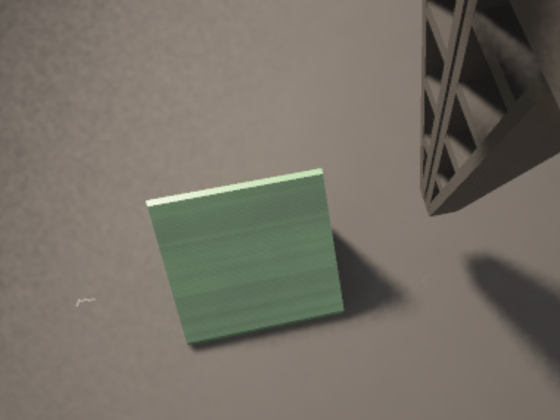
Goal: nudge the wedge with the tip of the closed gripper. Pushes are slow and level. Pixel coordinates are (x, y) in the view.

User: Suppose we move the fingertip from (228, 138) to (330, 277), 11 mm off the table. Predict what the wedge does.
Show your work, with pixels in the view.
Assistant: In the view, it goes mostly down.
The center of mass is at (251, 252).
The push's line passes right of the center of mass.
Pushing down, right of the center of mass, turns it clockwise.
Answer: It slides, and turns clockwise by about 50° (seen from above).
